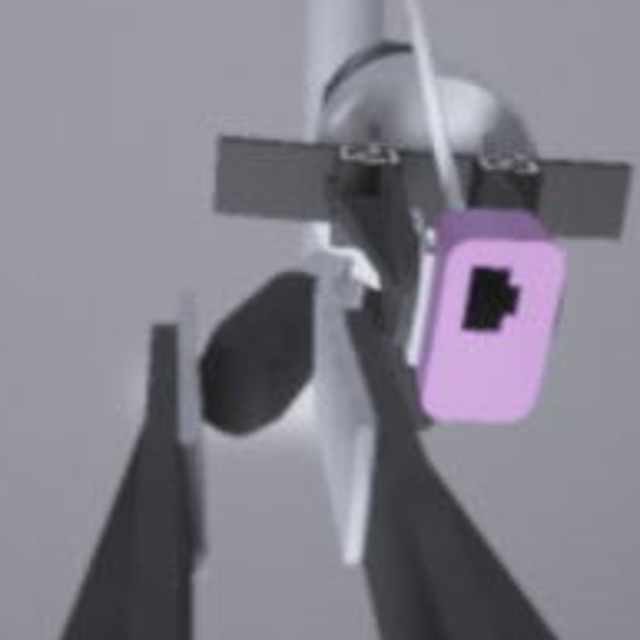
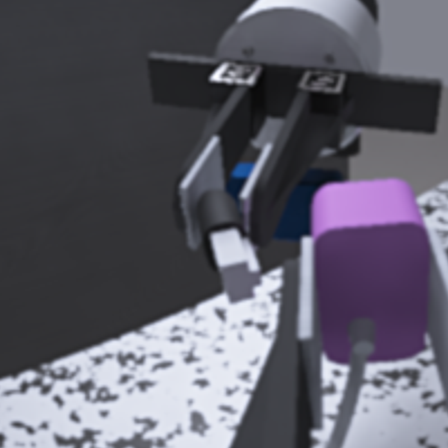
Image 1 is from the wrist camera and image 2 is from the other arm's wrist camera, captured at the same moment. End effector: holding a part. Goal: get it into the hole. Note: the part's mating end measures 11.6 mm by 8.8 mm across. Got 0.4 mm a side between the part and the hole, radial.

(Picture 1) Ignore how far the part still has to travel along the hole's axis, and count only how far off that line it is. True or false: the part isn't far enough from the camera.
True
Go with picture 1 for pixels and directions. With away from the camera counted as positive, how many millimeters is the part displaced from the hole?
-10.9 mm
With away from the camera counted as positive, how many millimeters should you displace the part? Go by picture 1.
10.9 mm
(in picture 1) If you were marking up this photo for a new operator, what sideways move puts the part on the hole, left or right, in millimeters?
Right, 24.5 mm
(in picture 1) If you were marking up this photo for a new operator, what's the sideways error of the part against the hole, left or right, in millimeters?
Left, 24.5 mm
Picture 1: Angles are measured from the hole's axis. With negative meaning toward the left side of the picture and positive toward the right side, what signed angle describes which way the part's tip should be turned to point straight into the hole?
-17°
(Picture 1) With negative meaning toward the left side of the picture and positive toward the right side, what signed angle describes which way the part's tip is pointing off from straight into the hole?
+17°
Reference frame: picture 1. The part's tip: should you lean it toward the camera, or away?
toward
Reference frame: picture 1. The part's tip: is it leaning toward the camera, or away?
away
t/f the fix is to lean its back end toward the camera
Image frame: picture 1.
false
